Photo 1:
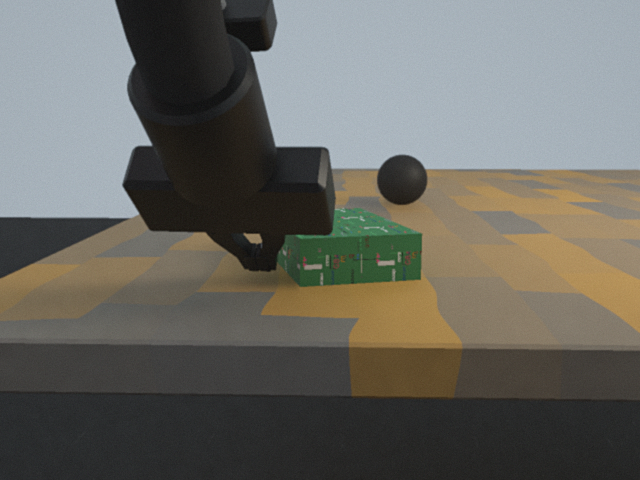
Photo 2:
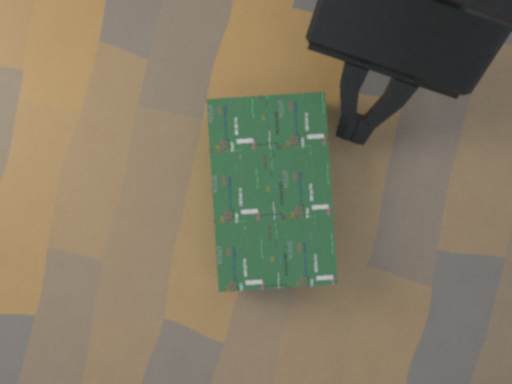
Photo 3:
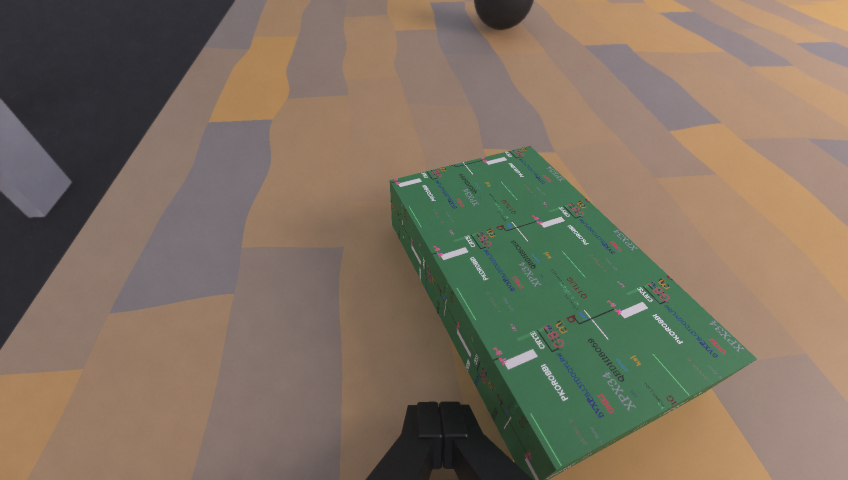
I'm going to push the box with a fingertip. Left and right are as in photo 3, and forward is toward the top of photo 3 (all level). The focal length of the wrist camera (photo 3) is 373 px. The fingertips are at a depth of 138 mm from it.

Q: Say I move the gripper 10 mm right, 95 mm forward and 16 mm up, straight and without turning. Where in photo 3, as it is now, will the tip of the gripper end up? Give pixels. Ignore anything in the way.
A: (454, 210)

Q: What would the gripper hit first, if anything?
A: The box

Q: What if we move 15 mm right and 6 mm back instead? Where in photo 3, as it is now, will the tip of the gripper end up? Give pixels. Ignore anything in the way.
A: (480, 434)

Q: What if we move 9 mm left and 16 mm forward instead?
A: (413, 372)

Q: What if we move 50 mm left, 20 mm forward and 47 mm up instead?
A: (284, 297)

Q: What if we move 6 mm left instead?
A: (423, 416)
